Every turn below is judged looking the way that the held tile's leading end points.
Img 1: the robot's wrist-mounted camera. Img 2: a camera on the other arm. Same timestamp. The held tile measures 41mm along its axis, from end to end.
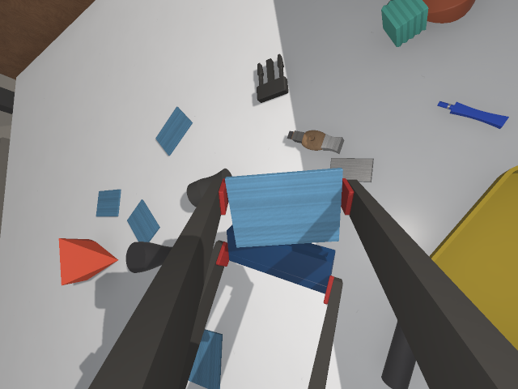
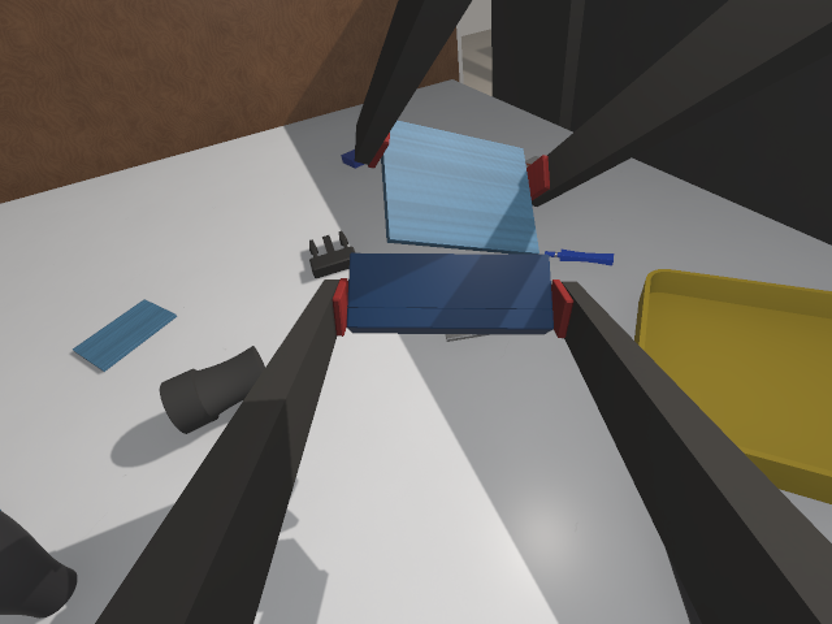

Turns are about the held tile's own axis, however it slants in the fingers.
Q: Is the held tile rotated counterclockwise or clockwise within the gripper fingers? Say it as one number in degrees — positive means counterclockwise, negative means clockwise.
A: 0
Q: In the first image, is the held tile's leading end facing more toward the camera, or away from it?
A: Away
